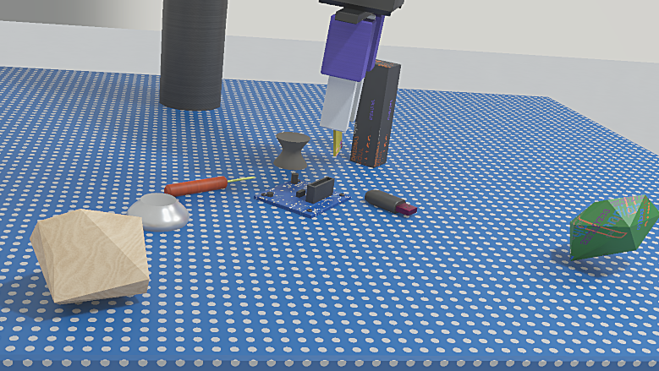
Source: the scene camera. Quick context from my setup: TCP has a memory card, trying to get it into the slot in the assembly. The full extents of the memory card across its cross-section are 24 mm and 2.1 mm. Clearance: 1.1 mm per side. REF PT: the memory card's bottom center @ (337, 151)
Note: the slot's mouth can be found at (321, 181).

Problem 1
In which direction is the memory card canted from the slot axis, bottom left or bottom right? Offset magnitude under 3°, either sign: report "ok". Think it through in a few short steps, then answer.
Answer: Bottom at (337, 151)
10 mm back along its center line: (337, 139)
If it were straight, that would be at (339, 139)
The difference has a component of 1.7 px left
At about 1.3 px/mm, that's 1.7 / 1.3 = 1.3 mm
Its top leans asin(1.3 / 10) = 7° that way, so its bottom points right
So: Right
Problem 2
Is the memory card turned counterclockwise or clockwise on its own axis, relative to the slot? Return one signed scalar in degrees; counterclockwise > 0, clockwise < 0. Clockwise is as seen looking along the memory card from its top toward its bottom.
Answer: +20
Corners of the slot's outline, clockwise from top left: (309, 184), (327, 177), (332, 178), (314, 186)
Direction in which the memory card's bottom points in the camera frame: [0.04, 0.93, 0.38]
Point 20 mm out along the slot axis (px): (324, 157)
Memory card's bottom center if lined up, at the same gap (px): (324, 152)
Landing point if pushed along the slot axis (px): (334, 180)
